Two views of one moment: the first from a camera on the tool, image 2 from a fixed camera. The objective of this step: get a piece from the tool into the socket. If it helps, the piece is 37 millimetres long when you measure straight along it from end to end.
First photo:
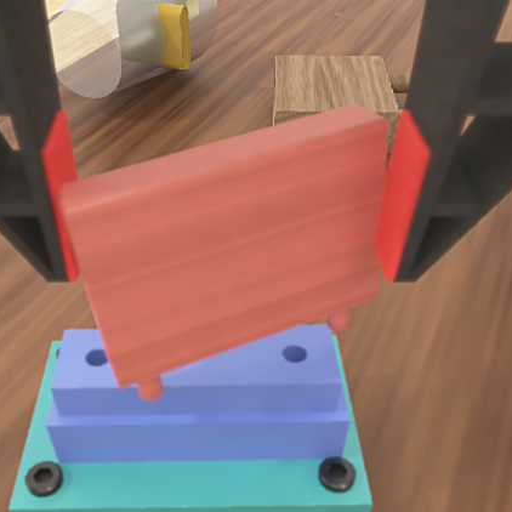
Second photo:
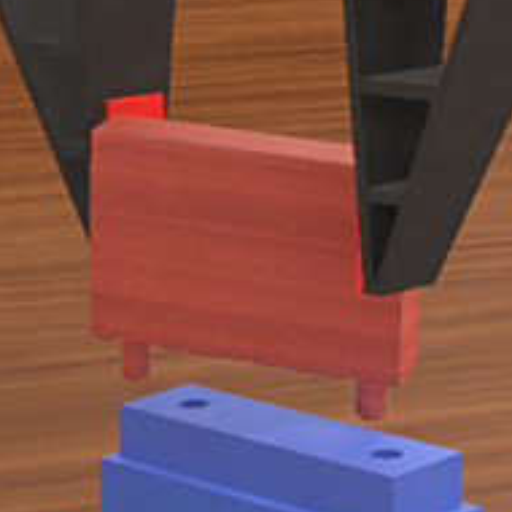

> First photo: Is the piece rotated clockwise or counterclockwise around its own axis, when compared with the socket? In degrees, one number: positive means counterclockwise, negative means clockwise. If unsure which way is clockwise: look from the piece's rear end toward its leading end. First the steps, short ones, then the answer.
Across its leading end, its midline runs from (141, 397) to (348, 323)
Matched to the socket, that would run from (137, 369) to (363, 348)
So it's rolled about 21° counterclockwise
Answer: 21
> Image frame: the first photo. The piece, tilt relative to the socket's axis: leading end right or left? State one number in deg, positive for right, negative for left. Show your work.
Leading end at (248, 359)
30 mm back along its center line: (229, 199)
If it were straight, that would be at (252, 207)
The difference has a component of 22.2 px left
At about 7.3 px/mm, that's 22.2 / 7.3 = 3.0 mm
Its rear end leans asin(3.0 / 30) = 6° that way, so its leading end points right
Answer: 6
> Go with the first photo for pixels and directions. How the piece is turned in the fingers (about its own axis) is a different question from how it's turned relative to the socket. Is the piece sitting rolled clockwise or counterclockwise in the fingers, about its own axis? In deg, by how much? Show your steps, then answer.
Across its leading end, its midline runs from (141, 397) to (348, 323)
Square in the fingers, that would run from (137, 369) to (363, 348)
So it's rolled about 21° counterclockwise
Answer: 21 degrees counterclockwise
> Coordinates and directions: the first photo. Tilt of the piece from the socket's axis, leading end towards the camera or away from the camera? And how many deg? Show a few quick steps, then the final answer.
Leading end at (248, 359)
30 mm back along its center line: (229, 199)
If it were straight, that would be at (252, 207)
The difference has a component of 10.0 px away from the camera
At about 3.99 px/mm, that's 10.0 / 3.99 = 2.5 mm
Its rear end leans asin(2.5 / 30) = 5° that way, so its leading end points towards the camera
Answer: 5 degrees towards
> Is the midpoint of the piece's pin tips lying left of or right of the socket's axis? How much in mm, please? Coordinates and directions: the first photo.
9.1 mm right
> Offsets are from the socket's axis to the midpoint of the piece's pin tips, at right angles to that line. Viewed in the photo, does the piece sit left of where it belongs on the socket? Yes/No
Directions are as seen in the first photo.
No
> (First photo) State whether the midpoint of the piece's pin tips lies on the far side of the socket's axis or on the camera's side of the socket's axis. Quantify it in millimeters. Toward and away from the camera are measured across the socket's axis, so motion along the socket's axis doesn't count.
3.0 mm to the camera's side
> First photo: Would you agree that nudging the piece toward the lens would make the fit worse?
Yes
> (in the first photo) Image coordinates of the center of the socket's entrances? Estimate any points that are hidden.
(196, 355)
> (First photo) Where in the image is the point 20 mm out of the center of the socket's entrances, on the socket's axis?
(190, 264)
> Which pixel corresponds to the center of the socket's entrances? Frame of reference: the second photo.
(286, 427)
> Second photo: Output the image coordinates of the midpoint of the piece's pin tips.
(251, 396)
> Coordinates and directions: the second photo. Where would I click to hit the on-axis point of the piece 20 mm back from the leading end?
(254, 260)
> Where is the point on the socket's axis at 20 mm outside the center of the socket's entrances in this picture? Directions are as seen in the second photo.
(286, 283)
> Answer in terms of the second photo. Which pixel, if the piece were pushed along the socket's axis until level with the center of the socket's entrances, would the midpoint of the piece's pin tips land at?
(251, 410)
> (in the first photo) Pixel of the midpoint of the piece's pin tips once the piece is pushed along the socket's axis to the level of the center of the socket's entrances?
(248, 366)
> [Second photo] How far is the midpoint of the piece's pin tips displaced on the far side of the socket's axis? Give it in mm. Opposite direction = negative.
8.3
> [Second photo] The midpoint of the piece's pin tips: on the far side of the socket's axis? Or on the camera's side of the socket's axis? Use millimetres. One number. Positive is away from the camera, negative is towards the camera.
8.3
